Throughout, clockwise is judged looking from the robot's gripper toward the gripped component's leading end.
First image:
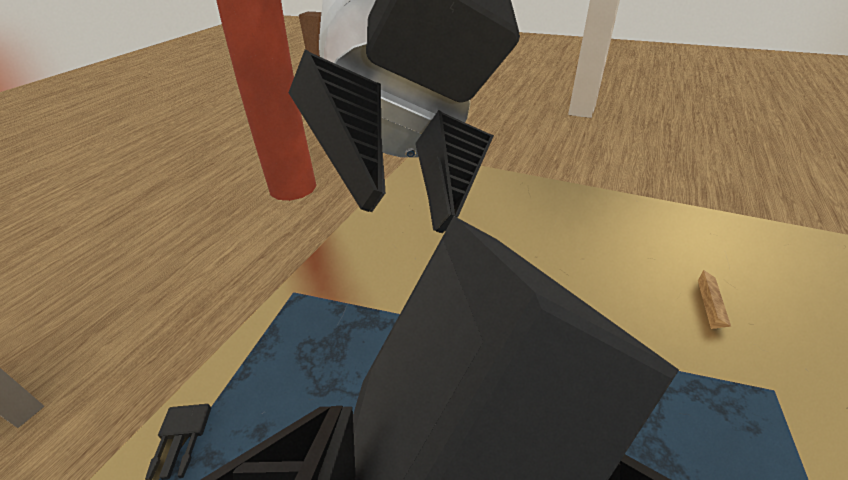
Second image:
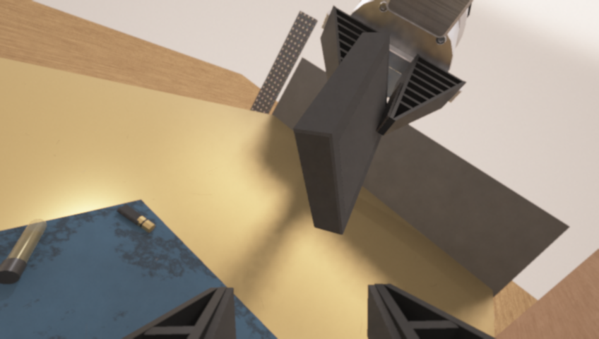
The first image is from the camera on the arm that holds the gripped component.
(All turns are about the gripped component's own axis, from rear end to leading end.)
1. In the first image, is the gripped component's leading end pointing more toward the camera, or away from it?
away
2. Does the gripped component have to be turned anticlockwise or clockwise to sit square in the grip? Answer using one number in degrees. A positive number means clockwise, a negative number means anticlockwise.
-29
